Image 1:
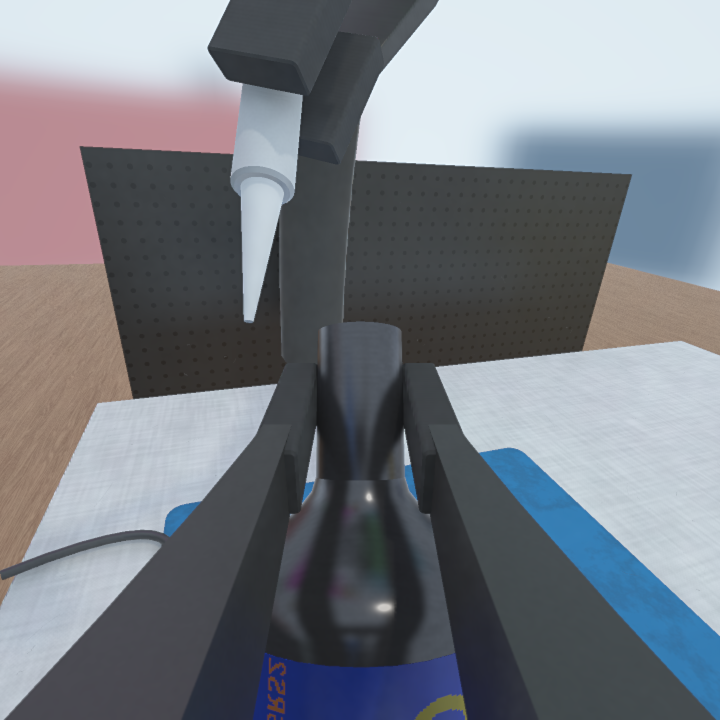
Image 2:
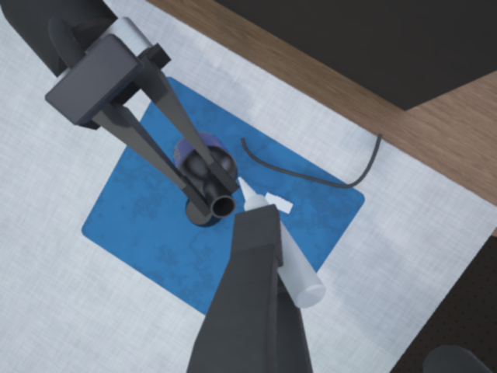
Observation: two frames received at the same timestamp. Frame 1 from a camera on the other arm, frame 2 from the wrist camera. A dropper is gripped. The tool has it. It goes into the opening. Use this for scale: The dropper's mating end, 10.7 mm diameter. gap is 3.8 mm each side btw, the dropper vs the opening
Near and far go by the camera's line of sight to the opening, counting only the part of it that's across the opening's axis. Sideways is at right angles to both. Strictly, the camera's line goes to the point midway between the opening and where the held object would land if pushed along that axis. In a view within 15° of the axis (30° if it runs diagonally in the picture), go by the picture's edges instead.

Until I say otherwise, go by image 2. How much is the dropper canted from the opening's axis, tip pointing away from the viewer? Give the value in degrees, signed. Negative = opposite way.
-3.3
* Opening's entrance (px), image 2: x=223, y=207
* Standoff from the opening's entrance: 0.2 mm
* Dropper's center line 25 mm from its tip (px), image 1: x=258, y=225
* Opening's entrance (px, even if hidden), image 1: x=359, y=333
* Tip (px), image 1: x=248, y=321
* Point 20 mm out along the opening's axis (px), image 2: x=230, y=221
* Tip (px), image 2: x=239, y=178
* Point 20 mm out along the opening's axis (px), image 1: x=359, y=260
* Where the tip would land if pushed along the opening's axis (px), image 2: x=239, y=178
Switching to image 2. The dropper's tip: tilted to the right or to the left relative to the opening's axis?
Right
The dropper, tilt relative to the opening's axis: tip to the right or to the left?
Right
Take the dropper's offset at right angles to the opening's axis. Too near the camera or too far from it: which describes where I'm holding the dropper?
Too near the camera.
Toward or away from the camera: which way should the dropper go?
Away from the camera
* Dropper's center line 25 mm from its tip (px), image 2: x=250, y=195
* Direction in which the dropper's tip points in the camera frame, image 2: [-0.32, -0.52, 0.79]
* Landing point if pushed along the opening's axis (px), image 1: x=248, y=322
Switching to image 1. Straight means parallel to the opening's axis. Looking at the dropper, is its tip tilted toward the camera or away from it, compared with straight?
toward
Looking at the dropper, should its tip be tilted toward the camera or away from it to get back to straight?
away
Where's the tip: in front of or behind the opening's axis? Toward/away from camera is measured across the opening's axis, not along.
In front
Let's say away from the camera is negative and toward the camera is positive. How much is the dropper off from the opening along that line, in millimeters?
+7.3 mm
